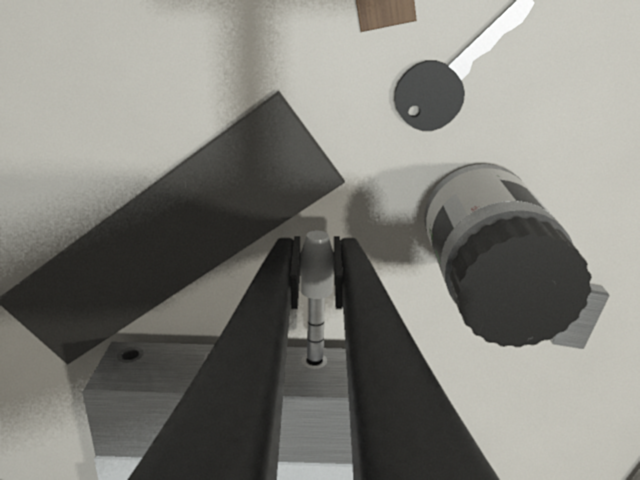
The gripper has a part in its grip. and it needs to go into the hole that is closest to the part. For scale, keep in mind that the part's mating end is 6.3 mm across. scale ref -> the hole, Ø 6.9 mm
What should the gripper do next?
Shift the part 5 mm away from the viewer. Then slide it straight in.

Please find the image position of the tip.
(315, 357)

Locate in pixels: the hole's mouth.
(314, 360)

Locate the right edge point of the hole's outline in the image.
(323, 360)

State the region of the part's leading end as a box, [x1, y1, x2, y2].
[309, 354, 320, 361]

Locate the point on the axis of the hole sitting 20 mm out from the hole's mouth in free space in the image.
(315, 318)

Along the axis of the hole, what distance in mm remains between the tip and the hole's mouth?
6 mm

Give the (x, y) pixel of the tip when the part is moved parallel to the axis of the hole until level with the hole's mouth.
(314, 369)
